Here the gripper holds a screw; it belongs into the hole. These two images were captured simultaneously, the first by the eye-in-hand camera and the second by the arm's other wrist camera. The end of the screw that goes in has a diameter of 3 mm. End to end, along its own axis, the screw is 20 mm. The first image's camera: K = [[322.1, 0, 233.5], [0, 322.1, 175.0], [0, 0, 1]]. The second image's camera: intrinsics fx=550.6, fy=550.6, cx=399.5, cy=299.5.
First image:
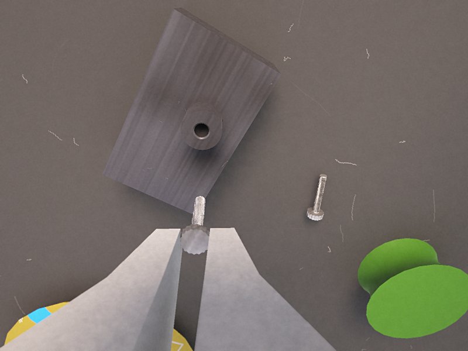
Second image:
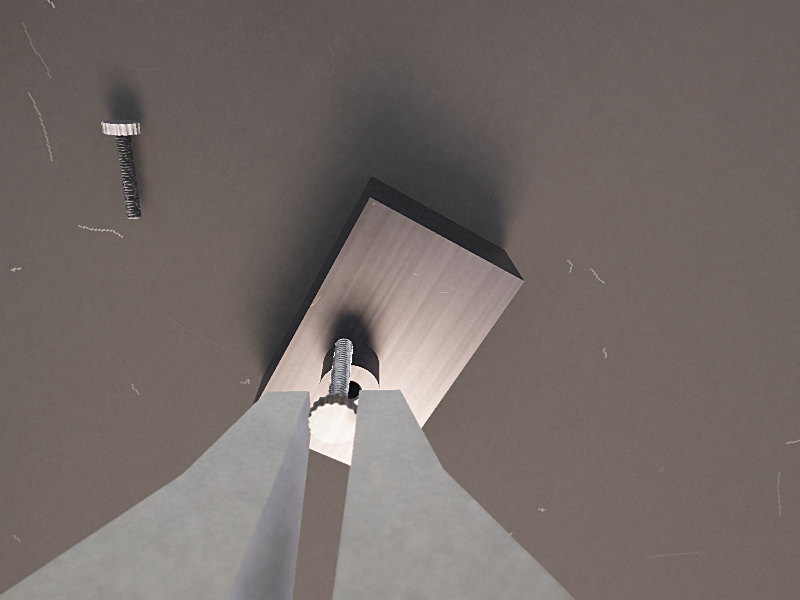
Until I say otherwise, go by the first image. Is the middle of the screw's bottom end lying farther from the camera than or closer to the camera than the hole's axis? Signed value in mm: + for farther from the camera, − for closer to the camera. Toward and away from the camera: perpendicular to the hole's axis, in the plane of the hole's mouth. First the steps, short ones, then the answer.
The first image: leading end at [200, 200], hole at [201, 131]
The second image: leading end at [344, 345], hole at [349, 391]
Let g be the gap along the axis, d the offset away from the first image's camera, and s the offset to the right in the first image
s ≈ 2.7 mm
In the first image it looks 19.5 mm out along the axis: 0.35 g + 0.93 d - 0.04 s = 19.5
In the second image it looks -7.6 mm out along the axis: 0.56 g - 0.83 d - 0.06 s = -7.6
Solving: g = 11.5 mm, d = 16.7 mm
Final answer: 16.7
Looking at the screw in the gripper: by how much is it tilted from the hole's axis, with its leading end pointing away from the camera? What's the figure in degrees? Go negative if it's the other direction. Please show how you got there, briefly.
If it were straight, the screw would be seen about 33° from end-on
It's seen about 29° from end-on
Its rear end leans 33 - 29 = 4° closer to the camera, so its leading end points farther from the camera
Final answer: 4
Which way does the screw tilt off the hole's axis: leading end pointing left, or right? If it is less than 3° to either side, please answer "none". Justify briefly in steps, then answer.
Leading end at [200, 200]
10 mm back along its center line: [197, 218]
If it were straight, that would be at [197, 220]
The difference has a component of 0.1 px right
At about 3.85 px/mm, that's 0.1 / 3.85 = 0.0 mm
Its rear end leans asin(0.0 / 10) = 0° that way
Final answer: none
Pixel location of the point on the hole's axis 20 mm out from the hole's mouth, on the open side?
[195, 160]
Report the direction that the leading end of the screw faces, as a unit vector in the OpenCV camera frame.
[-0.04, -0.42, 0.91]
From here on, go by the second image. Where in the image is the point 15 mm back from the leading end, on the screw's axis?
[337, 401]
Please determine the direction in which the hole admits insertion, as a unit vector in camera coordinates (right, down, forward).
[-0.03, -0.41, 0.91]
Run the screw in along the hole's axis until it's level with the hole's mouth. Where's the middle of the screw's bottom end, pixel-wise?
[347, 315]
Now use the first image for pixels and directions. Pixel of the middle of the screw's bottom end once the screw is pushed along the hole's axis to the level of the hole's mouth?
[202, 180]
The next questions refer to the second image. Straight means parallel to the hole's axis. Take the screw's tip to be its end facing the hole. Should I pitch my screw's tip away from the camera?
Yes.
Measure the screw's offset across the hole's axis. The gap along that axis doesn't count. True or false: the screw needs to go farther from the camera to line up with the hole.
True
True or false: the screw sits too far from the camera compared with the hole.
False
